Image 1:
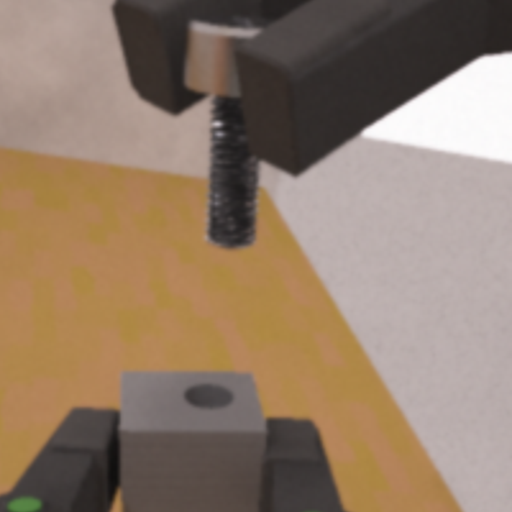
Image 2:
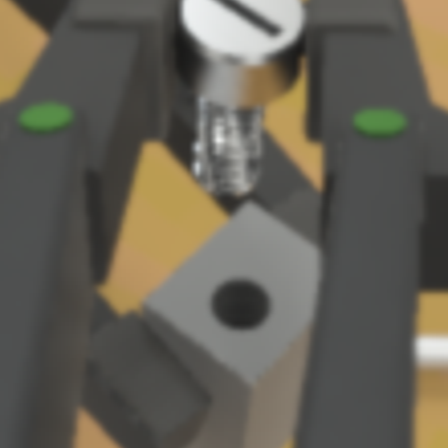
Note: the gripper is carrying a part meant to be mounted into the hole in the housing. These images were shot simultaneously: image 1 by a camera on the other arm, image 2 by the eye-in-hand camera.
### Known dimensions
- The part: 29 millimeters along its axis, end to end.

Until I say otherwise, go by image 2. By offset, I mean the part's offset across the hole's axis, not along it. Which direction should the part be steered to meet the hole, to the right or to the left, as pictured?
It should be steered to the right.

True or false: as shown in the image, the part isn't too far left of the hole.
False

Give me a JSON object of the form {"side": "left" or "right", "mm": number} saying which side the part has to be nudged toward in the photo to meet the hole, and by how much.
{"side": "right", "mm": 4}
